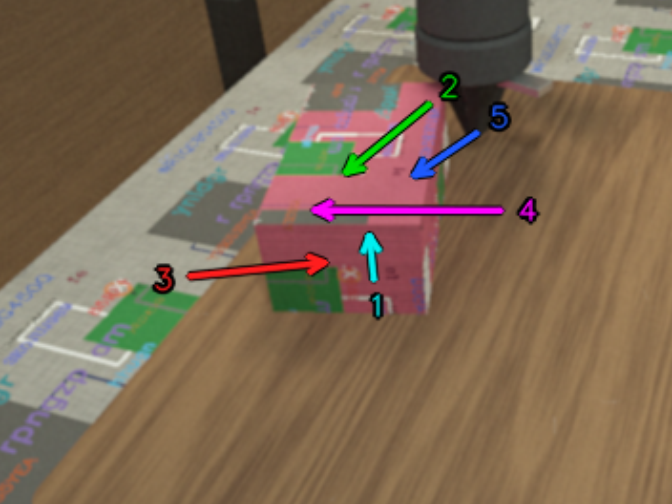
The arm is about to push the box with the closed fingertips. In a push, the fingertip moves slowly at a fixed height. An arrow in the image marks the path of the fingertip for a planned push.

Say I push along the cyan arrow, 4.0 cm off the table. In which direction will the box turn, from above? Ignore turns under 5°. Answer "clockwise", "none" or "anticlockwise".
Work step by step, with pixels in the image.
The push goes from [373, 279] to [369, 235].
In the image, it goes mostly up.
The center of mass is at [364, 188]. Projected to the push's height, it's at [363, 174].
The push's line passes through the center of mass.
Pushing up, through the center of mass, slides it with almost no turn.
Answer: none
